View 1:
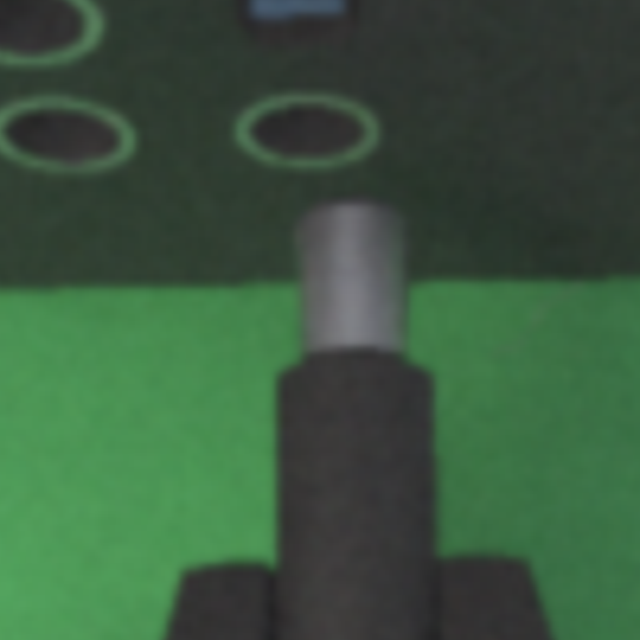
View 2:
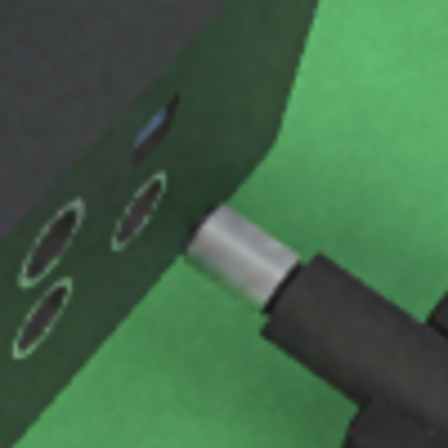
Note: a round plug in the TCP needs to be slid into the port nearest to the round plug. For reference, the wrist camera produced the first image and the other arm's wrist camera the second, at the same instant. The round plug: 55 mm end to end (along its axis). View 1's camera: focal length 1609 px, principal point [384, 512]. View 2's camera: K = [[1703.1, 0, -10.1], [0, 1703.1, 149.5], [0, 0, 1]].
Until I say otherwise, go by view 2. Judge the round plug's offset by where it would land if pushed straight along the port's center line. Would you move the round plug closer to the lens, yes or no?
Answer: Yes

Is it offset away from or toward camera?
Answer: Away

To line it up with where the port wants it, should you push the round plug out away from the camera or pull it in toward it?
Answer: Pull in

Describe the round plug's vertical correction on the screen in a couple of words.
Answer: Move it down

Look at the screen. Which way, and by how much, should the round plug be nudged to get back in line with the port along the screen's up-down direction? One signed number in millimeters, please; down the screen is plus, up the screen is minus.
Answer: +2.3 mm

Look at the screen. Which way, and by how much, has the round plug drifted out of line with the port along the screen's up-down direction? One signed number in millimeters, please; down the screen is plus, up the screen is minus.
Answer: -2.3 mm

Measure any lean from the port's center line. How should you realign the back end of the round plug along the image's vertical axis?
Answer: Tilt it up

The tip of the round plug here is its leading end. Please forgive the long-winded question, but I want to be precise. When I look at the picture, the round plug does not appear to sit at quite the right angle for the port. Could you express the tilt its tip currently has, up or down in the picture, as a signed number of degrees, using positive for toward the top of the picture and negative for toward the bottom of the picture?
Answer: +2°

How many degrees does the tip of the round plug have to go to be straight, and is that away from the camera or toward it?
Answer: 3°, away from the camera
